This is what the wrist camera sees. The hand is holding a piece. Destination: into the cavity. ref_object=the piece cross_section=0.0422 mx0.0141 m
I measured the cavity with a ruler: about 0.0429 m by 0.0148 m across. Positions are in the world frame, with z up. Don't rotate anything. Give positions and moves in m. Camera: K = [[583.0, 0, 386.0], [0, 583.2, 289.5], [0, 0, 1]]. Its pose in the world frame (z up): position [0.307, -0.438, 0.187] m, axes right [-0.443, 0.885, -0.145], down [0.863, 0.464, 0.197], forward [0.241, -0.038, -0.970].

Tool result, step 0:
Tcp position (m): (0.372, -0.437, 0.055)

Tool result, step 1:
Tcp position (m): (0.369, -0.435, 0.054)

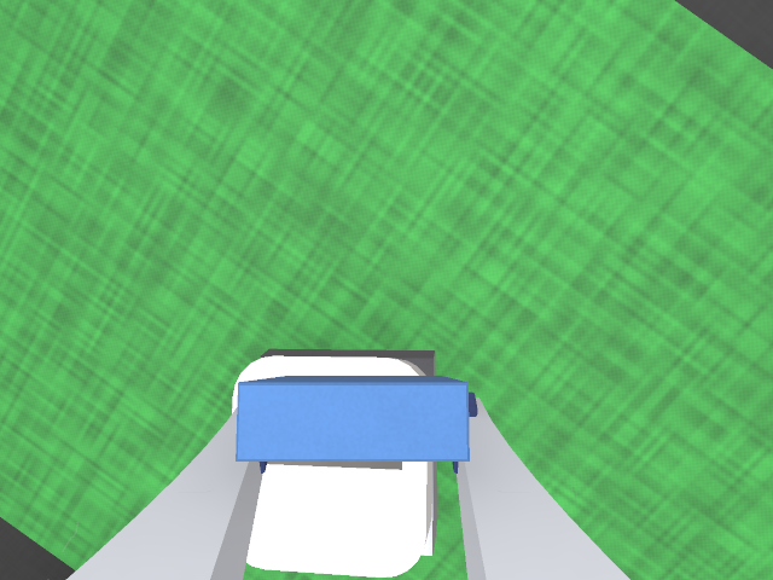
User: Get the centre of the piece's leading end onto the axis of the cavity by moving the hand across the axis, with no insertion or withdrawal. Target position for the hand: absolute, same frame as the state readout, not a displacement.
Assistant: (0.384, -0.440, 0.058)
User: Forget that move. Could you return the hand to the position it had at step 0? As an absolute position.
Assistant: (0.372, -0.437, 0.055)
